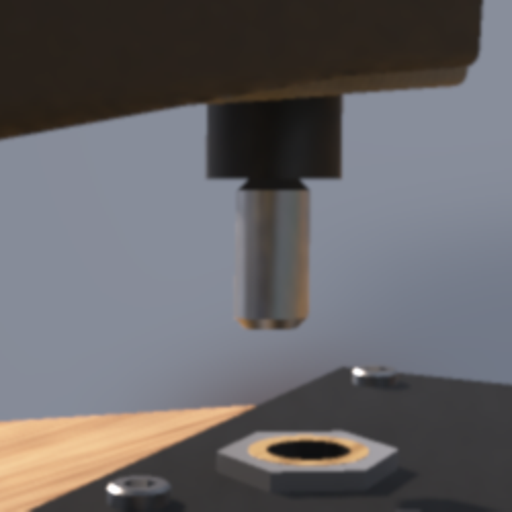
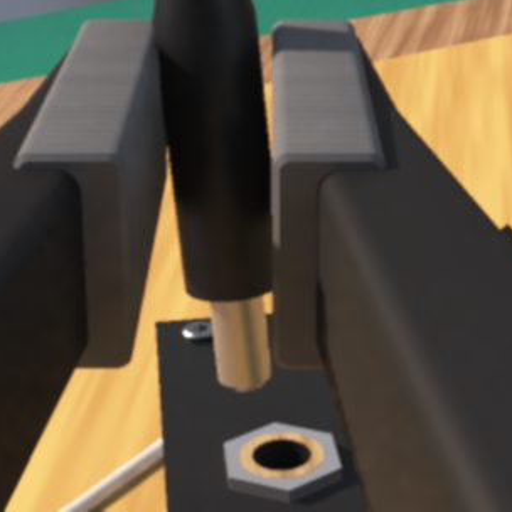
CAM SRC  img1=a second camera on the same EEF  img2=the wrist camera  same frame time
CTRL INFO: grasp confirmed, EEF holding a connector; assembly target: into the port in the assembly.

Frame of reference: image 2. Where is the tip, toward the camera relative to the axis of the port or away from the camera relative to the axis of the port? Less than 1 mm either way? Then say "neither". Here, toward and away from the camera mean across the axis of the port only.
neither
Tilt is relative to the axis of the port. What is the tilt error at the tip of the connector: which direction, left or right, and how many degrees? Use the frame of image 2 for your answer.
Right, 4°
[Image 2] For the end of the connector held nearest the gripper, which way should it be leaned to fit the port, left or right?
right
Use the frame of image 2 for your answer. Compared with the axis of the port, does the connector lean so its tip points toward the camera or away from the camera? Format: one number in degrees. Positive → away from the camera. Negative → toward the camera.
-3
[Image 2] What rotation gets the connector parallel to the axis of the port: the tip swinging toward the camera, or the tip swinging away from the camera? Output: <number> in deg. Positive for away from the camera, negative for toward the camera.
3
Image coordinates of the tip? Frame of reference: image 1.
[271, 327]
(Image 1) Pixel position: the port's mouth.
[308, 450]
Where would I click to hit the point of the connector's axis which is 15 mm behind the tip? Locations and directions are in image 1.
[274, 126]
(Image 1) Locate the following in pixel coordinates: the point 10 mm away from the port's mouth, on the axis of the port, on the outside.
[315, 314]
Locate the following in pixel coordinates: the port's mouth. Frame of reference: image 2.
[281, 455]
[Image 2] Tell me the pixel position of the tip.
[245, 383]
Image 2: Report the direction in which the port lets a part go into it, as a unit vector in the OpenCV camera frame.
[0.03, 0.96, 0.29]
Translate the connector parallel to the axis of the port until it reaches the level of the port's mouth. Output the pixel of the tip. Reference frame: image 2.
[248, 457]
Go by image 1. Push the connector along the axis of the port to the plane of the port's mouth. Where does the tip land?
[265, 445]
